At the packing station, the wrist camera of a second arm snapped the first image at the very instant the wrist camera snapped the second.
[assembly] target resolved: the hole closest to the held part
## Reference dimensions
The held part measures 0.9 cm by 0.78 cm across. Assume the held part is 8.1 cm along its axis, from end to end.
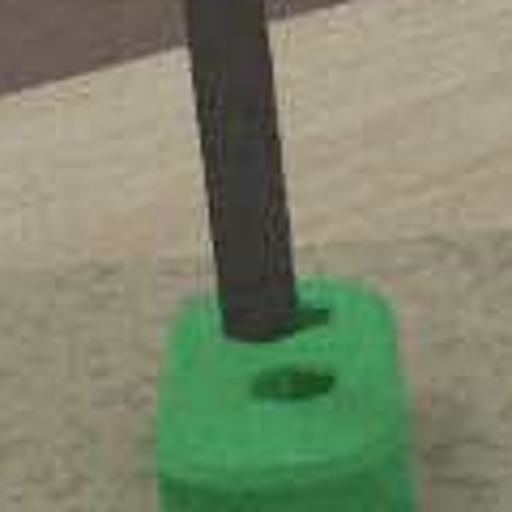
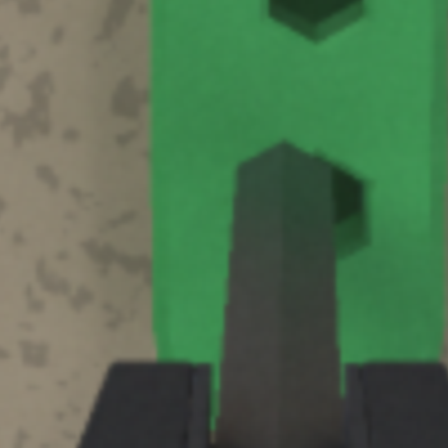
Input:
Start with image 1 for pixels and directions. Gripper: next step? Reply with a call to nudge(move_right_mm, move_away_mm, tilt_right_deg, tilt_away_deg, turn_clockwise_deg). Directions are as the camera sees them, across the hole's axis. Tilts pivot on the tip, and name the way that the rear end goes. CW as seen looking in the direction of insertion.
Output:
nudge(2.6, -3.1, 0, 4, 0)
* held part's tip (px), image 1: (262, 329)
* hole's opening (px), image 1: (294, 382)
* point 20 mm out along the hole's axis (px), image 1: (274, 198)
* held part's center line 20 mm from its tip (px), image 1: (241, 149)
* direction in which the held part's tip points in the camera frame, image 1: [0.07, 0.91, 0.42]
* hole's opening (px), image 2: (316, 211)
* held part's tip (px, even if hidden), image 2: (283, 190)
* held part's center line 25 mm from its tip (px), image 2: (282, 289)
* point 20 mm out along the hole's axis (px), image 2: (318, 270)
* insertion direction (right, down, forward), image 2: [0.01, -0.19, 0.98]
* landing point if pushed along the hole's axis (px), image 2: (283, 177)
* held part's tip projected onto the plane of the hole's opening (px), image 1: (267, 373)
